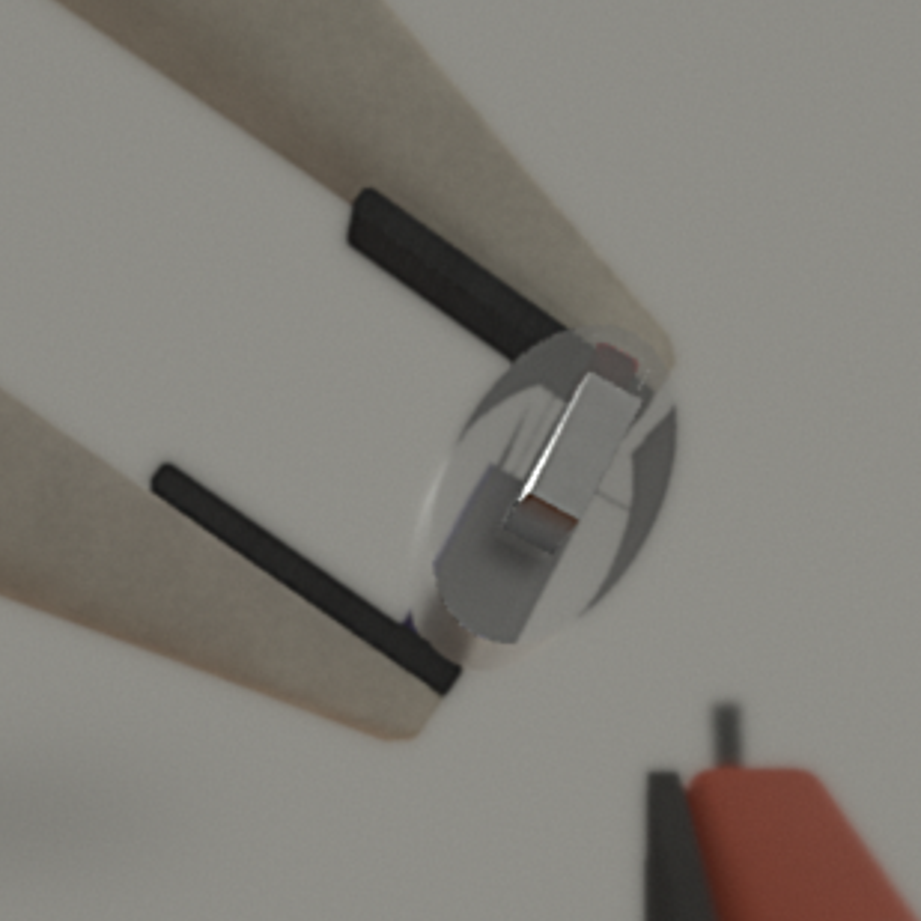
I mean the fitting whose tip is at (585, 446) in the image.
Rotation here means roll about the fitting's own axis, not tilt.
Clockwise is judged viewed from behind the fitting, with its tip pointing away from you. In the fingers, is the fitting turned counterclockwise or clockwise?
Clockwise
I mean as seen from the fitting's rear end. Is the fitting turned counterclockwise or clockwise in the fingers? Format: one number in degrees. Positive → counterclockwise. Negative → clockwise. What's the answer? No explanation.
-7
